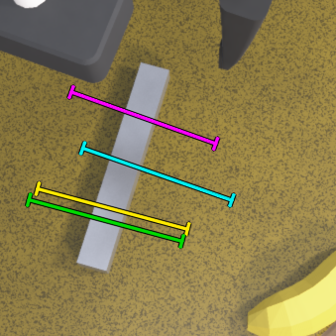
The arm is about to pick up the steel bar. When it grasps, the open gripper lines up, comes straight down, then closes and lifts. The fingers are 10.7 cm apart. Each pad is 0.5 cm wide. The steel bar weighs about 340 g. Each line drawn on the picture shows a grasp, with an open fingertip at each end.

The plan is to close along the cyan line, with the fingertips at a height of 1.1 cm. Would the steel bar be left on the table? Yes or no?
No
